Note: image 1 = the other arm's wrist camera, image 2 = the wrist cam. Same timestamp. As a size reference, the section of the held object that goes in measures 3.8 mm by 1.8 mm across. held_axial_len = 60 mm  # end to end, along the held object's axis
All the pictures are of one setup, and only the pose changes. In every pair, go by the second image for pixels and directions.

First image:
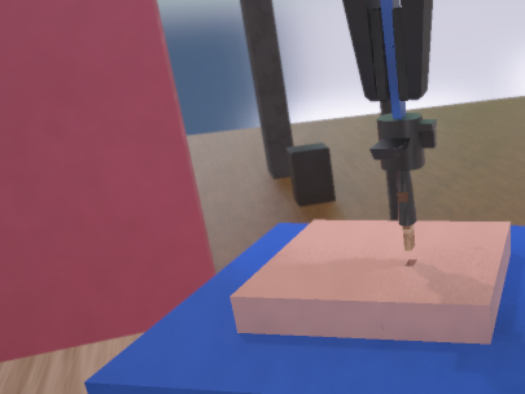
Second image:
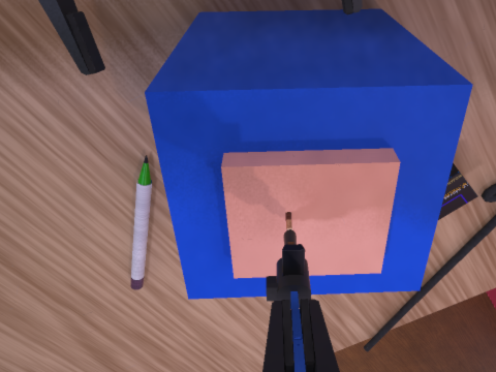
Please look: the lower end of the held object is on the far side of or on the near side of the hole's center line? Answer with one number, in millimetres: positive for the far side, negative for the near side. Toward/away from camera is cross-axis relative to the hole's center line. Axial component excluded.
0.0
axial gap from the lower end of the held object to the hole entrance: 3.8 mm

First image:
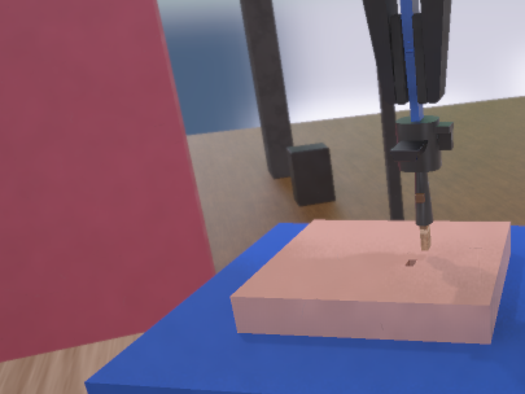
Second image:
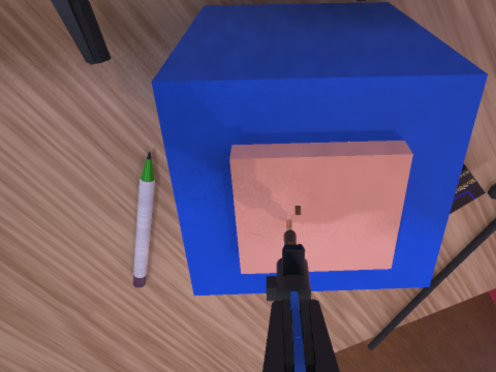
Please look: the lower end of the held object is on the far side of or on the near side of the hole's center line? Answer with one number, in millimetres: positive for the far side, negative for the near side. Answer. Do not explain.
+3.5
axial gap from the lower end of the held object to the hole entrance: 2.4 mm

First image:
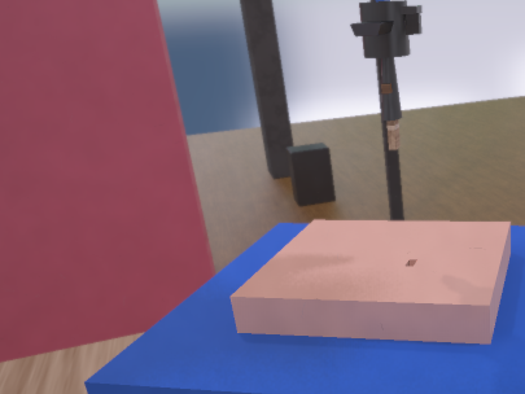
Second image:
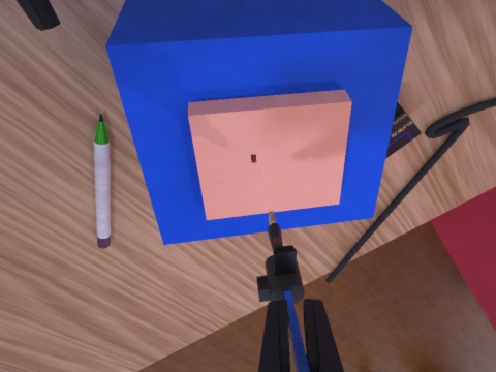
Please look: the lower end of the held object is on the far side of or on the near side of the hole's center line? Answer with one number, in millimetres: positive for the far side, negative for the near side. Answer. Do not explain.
+3.7
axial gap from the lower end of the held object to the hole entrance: 27.5 mm

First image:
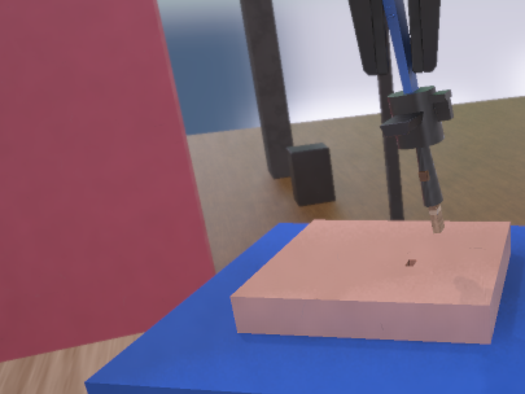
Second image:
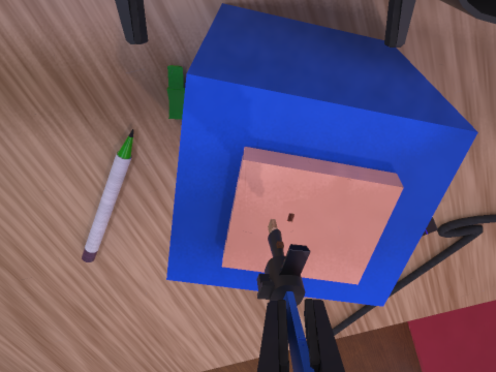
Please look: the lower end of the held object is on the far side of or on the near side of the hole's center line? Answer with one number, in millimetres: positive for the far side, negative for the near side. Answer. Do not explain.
-6.6
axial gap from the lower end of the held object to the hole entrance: 10.2 mm

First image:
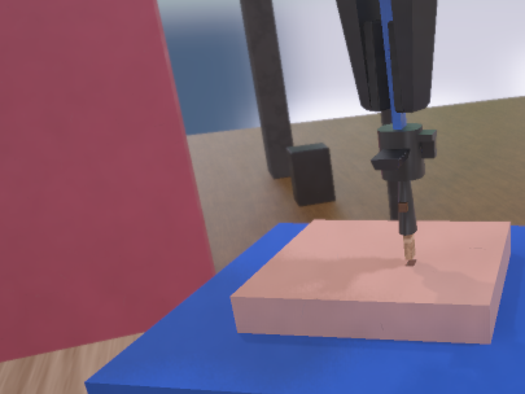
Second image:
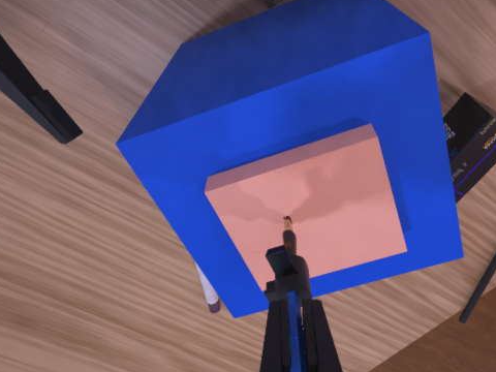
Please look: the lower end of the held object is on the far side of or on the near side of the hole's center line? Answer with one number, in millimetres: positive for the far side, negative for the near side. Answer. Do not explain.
0.0
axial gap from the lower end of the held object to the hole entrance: 1.4 mm

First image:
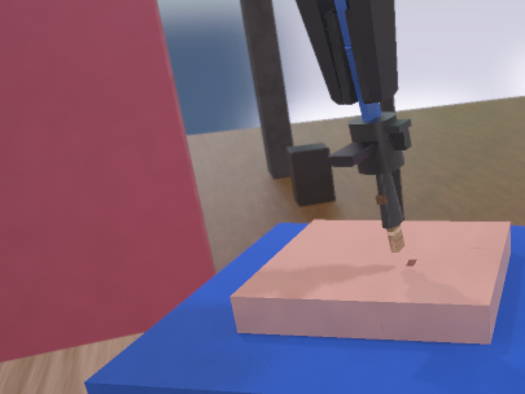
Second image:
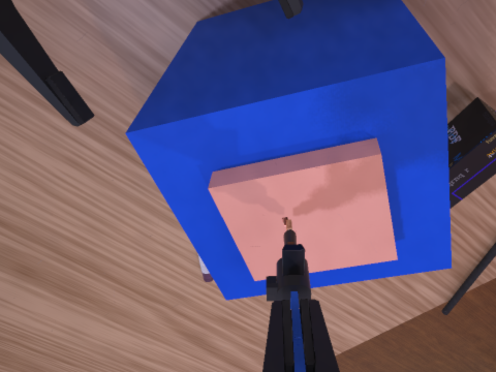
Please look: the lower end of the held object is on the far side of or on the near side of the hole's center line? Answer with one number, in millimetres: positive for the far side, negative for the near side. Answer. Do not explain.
-3.7
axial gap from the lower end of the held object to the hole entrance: 4.7 mm
